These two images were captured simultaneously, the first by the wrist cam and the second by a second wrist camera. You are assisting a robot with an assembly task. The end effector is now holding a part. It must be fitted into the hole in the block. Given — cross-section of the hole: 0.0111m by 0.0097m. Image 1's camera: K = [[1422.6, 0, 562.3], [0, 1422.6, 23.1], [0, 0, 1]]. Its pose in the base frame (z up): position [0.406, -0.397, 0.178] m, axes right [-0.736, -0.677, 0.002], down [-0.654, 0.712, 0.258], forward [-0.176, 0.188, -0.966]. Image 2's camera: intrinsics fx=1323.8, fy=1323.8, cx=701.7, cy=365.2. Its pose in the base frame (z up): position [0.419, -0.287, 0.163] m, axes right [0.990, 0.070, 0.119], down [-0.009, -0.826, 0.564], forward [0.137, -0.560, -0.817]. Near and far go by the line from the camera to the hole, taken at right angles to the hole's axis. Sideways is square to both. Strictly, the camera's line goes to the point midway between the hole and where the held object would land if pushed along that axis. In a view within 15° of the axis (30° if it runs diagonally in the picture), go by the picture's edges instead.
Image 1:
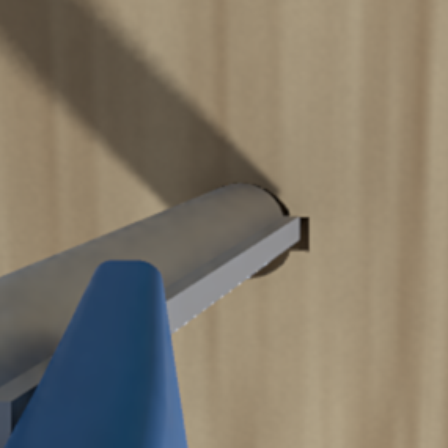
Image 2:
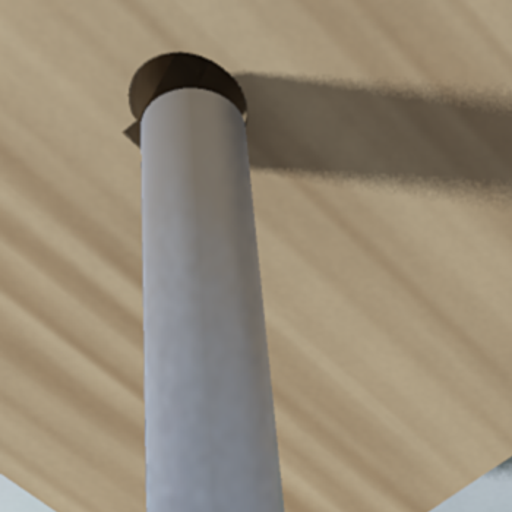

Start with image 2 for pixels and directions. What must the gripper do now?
Tilt the part's back end 15.2 deg left and 5.3 deg toward the camera, pivoting on its tip. Twist it 2.9 deg clockwise, as seen from its back end. Shift the part 1.2 mm left and 0.6 mm toward the camera. Then push it straight in.
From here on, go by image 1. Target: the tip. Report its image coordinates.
(239, 228)
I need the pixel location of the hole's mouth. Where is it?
(243, 231)
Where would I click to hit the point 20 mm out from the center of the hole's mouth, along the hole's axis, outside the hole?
(192, 327)
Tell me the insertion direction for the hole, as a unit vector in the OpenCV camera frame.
[0.00, -0.26, 0.97]
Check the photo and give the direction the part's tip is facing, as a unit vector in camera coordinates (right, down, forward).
[-0.01, 0.02, 1.00]
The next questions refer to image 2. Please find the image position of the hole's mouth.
(188, 105)
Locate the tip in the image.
(194, 129)
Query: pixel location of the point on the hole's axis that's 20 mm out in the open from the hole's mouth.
(136, 212)
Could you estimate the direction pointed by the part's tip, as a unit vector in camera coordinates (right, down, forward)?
[-0.28, -0.71, 0.64]
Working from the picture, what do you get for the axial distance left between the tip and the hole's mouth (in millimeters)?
2.4
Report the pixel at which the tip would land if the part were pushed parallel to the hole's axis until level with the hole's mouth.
(199, 118)
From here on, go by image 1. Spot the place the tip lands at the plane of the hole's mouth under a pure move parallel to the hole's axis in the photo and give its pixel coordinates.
(245, 218)
